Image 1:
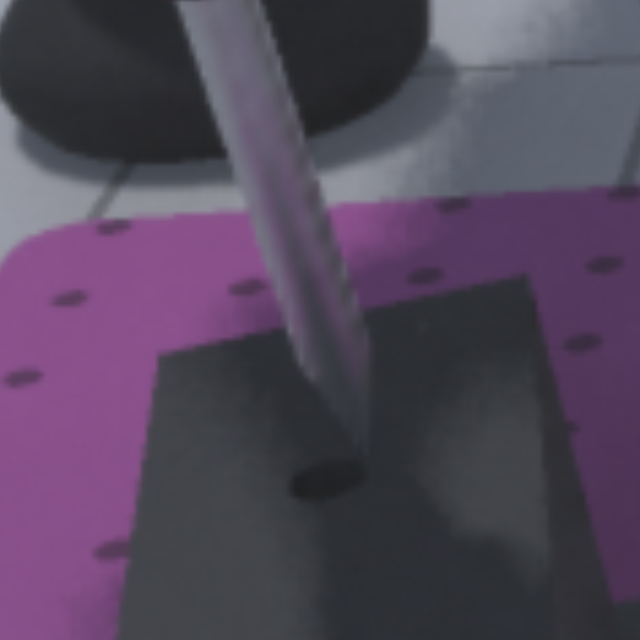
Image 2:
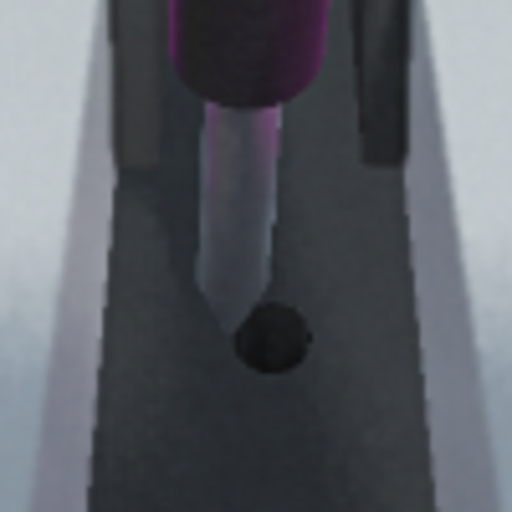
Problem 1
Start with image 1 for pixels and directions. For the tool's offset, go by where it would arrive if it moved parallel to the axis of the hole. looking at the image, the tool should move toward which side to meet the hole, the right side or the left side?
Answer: the left side
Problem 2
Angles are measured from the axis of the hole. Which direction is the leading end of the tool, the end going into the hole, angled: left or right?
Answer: right
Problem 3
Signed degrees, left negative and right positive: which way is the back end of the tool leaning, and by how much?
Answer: -2°
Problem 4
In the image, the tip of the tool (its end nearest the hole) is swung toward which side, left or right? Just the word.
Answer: right
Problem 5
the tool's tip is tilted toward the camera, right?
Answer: yes
